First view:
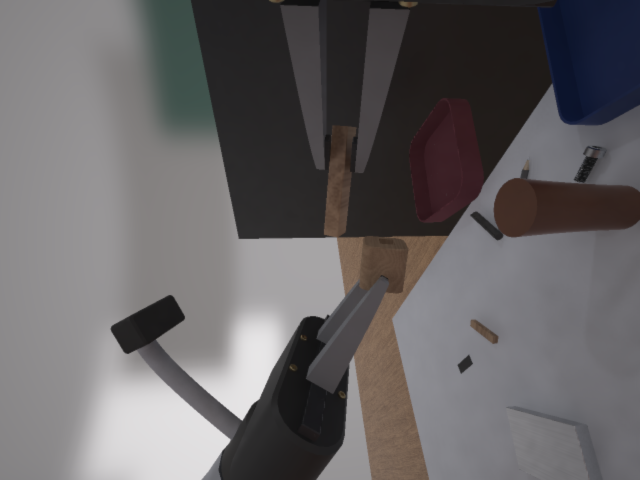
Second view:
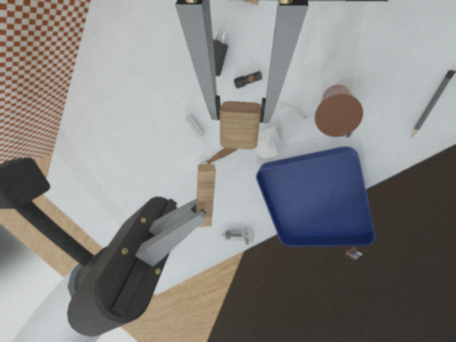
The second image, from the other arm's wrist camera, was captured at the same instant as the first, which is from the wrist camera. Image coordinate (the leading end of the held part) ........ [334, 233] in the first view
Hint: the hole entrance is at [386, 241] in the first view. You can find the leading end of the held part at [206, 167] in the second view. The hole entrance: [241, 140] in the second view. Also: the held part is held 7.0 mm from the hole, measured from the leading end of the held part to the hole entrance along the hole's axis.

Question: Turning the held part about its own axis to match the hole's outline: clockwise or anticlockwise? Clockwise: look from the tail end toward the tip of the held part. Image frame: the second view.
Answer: Anticlockwise
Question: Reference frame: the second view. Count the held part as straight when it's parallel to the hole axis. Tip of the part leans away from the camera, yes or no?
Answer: No
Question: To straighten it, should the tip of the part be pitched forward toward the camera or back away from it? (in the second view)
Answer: The tip should be pitched back away from the camera.
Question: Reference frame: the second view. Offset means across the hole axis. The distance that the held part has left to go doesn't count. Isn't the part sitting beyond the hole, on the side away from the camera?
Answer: No
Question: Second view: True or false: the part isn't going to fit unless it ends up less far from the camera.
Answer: False
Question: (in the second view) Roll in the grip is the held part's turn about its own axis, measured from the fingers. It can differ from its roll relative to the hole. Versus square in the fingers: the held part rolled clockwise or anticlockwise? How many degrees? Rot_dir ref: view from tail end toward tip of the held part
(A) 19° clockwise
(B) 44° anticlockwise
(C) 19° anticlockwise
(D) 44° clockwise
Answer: A
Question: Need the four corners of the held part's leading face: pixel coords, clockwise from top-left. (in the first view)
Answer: [323, 234], [332, 229], [345, 232], [337, 237]
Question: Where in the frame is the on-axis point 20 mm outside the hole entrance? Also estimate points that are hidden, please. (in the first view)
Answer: [390, 207]
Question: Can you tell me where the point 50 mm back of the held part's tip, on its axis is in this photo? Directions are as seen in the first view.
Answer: [344, 133]
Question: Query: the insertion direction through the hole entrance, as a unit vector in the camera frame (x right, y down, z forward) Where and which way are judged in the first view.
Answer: [-0.06, 0.97, 0.25]
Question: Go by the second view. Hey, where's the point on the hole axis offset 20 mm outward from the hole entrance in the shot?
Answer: [240, 164]
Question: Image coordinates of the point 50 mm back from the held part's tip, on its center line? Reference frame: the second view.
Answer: [204, 220]
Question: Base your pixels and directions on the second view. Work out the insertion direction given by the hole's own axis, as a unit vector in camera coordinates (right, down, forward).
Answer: [0.02, -0.84, -0.55]
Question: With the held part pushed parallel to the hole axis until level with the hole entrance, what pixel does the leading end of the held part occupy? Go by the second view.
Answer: [206, 158]
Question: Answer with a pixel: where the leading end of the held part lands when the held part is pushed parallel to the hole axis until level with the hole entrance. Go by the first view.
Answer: [333, 246]
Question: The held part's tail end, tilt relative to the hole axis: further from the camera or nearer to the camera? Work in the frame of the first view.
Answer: Nearer
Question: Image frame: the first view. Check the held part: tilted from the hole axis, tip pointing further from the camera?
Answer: Yes
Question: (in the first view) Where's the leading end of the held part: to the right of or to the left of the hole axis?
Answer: Left
